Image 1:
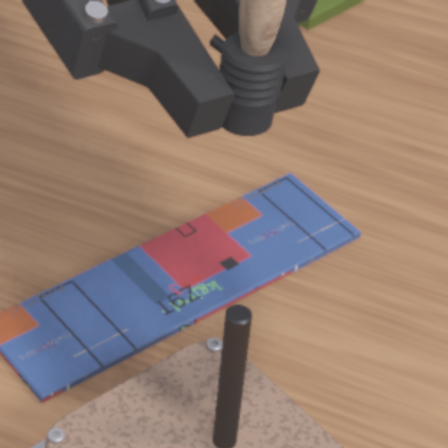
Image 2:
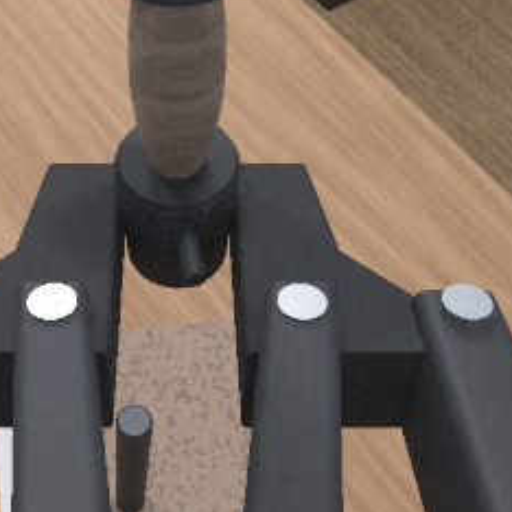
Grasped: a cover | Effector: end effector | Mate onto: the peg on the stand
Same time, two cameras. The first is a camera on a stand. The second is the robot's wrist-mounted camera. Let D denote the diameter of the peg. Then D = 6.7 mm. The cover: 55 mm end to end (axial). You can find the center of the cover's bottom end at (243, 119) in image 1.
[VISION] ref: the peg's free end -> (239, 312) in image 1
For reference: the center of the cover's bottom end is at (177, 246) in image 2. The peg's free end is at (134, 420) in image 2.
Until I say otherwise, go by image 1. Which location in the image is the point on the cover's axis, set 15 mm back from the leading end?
(253, 59)

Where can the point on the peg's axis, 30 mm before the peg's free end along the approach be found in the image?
(249, 222)

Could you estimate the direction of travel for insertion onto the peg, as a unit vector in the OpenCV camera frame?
[-0.03, 0.67, 0.74]

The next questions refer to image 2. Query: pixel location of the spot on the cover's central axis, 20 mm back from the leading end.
(177, 144)

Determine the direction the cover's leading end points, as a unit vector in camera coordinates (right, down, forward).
[0.00, 0.53, 0.85]

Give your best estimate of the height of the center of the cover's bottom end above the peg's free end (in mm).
60.9 mm

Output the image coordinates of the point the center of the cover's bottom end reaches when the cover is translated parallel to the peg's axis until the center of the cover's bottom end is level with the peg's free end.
(157, 424)

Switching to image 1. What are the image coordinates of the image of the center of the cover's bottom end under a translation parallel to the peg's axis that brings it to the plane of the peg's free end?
(223, 317)

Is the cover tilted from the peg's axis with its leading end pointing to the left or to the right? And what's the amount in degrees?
left, 2.8°

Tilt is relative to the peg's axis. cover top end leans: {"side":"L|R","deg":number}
{"side":"R","deg":2.8}

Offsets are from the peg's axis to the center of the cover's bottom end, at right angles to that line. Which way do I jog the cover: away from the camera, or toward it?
away

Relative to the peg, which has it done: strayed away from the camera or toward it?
toward

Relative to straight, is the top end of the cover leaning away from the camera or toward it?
It leans 2.0 degrees away from the camera.

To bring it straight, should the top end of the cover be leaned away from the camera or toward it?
Lean it 2.0 degrees toward the camera.
